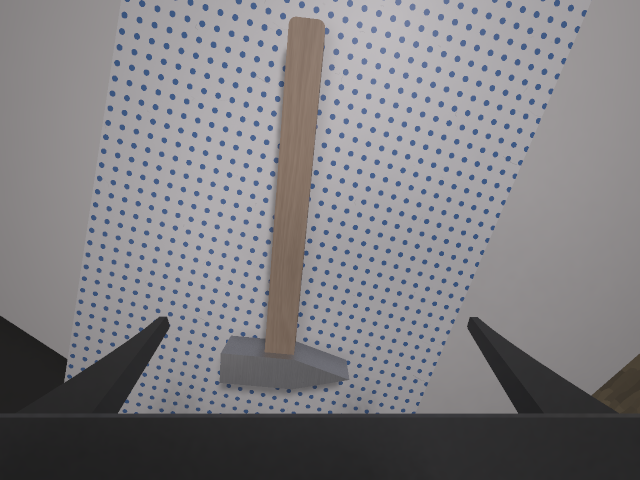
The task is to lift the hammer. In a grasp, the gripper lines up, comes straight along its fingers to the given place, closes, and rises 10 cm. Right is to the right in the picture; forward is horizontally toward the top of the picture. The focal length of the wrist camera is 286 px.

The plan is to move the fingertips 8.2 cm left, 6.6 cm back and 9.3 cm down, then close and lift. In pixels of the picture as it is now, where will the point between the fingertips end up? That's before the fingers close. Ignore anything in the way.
(207, 344)

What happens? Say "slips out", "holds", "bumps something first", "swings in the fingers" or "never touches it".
bumps something first

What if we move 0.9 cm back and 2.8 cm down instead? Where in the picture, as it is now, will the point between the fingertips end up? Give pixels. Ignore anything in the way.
(318, 309)

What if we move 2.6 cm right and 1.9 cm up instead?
(406, 351)

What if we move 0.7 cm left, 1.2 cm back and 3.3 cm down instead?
(304, 312)

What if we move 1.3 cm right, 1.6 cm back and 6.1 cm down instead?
(341, 297)

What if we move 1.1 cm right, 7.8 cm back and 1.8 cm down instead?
(341, 455)

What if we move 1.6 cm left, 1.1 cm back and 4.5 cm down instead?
(288, 301)

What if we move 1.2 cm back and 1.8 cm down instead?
(318, 328)
